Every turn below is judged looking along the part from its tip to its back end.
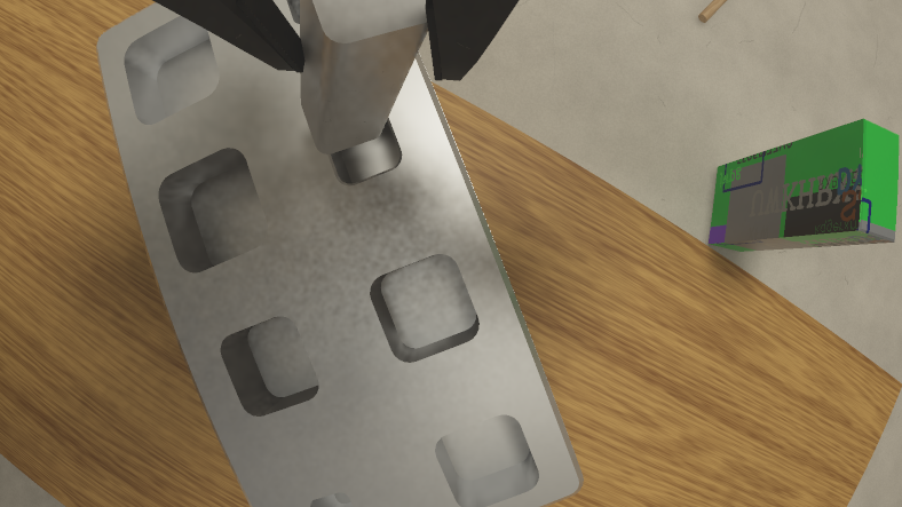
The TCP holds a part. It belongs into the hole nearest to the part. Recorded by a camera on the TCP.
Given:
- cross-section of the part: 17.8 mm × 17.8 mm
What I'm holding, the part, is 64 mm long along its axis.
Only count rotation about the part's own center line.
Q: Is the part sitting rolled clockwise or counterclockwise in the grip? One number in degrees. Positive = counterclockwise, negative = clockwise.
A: -28
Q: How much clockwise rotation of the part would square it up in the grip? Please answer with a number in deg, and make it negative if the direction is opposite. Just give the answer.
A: -28
